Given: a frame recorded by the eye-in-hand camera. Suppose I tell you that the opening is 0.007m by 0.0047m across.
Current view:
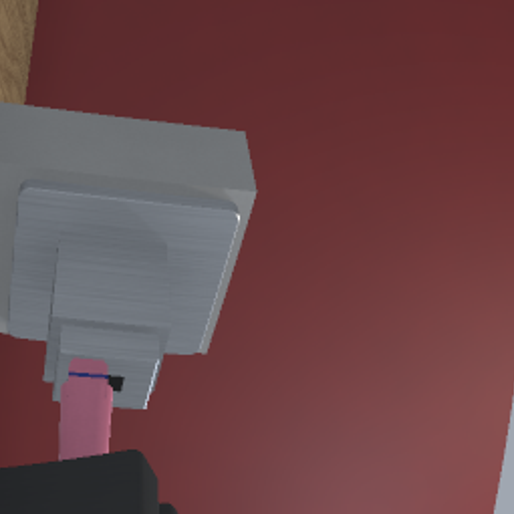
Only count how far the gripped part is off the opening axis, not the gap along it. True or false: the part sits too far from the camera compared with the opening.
False
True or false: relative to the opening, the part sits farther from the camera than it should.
False
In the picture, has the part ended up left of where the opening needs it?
Yes
